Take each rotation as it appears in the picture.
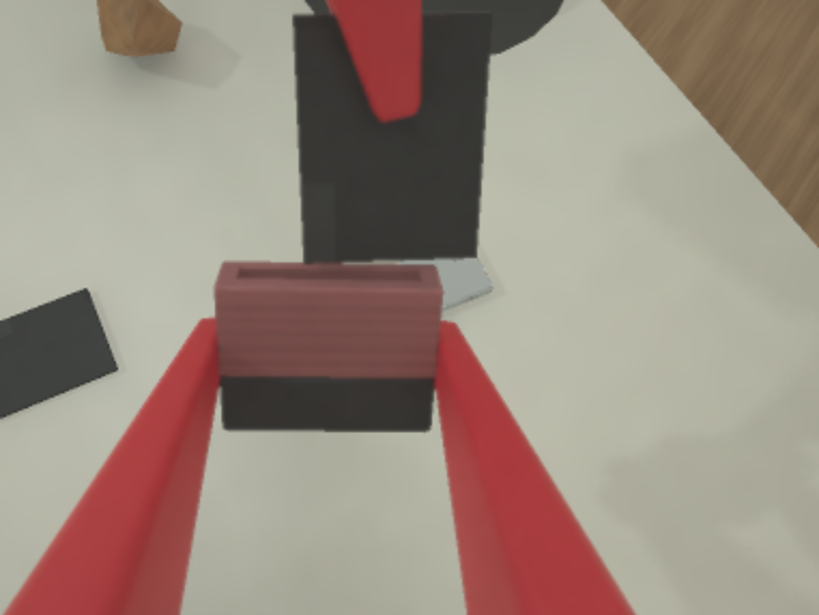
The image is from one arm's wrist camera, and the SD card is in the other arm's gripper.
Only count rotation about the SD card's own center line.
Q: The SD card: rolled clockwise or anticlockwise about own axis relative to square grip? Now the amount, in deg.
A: Clockwise, 5°
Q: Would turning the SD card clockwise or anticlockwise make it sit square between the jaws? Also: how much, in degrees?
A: Anticlockwise, 5°
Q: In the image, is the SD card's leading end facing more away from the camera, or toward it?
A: Away
